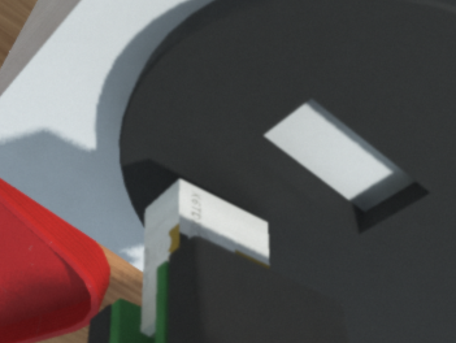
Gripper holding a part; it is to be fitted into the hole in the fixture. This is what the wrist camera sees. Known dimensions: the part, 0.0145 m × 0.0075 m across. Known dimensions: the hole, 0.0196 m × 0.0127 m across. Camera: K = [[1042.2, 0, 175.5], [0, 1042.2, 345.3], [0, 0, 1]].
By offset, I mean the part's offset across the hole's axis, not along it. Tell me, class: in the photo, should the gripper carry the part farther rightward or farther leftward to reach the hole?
It should carry it farther rightward.
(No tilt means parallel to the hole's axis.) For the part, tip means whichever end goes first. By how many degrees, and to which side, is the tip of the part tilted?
15° to the left
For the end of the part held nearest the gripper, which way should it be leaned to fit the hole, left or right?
left
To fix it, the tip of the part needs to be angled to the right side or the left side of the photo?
It needs to be angled to the right side.
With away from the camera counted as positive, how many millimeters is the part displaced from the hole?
11.4 mm
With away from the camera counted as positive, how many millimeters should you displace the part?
-11.4 mm
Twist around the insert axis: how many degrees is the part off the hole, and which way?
2°, clockwise
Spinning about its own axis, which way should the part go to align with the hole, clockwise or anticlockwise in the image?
It should go anticlockwise.
